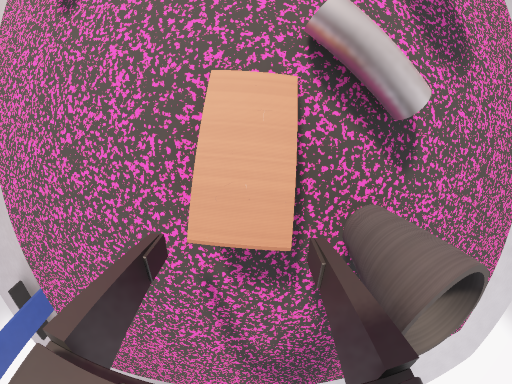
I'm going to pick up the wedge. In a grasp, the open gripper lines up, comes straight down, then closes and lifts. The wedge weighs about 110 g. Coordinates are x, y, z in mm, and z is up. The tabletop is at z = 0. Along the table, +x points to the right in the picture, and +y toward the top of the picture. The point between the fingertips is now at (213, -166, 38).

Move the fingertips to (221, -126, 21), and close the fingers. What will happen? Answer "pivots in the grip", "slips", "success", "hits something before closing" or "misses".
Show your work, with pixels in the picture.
Open fingertips: (180, 169) and (322, 171)
Their height above the table: 21 mm
Way in: clear.
The fingers overlap it by 11 mm from their tips.
Width at the pads: 53 mm
Once gripped, the pads press on it head-on.
Weight: about 110 g
Center of mass: (245, 170), 2 mm horizontally from the middle of where it's gripped
The pads can hold that.
Answer: success
